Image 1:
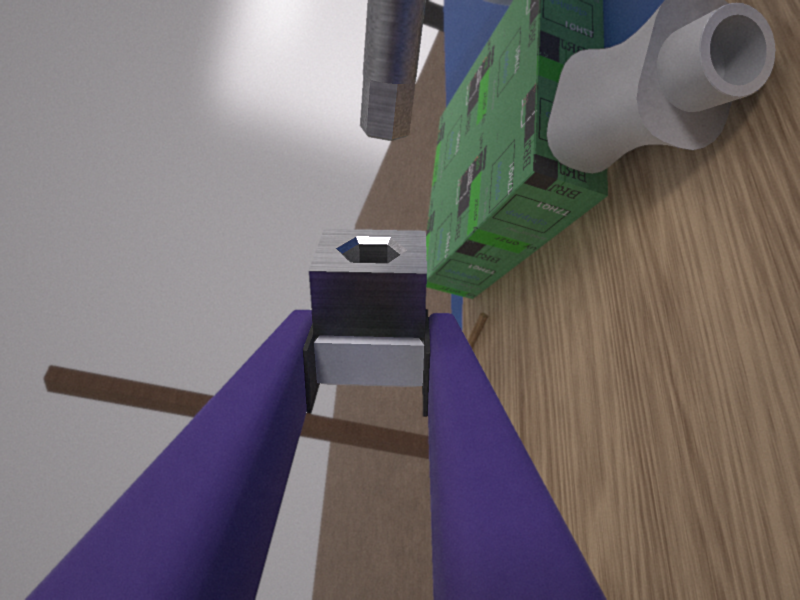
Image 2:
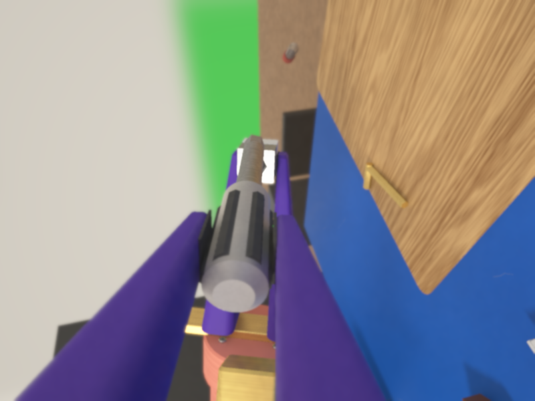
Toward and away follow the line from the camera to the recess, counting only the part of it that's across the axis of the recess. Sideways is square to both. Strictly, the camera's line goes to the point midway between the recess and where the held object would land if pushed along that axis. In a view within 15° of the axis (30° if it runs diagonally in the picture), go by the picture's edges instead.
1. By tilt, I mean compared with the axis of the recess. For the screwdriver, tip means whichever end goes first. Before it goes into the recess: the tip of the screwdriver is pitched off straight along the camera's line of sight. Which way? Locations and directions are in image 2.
Toward the lens

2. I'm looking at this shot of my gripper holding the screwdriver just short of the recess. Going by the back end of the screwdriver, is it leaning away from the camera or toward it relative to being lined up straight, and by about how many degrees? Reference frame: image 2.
Away from the camera, 2°

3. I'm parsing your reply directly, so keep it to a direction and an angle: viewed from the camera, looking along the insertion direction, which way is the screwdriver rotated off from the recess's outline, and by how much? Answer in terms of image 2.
clockwise 11°

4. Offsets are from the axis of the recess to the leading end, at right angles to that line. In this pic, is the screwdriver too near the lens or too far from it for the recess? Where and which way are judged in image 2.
Too near

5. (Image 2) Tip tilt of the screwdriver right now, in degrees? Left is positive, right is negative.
+7°
